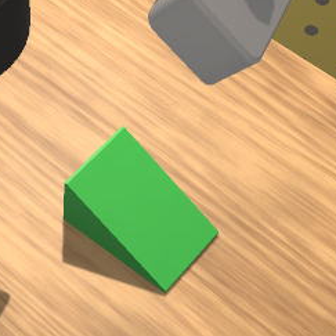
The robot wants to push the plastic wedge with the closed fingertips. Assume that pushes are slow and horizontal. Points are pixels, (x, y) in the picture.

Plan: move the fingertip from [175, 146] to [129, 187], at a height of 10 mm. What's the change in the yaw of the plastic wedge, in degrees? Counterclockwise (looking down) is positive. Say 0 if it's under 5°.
17
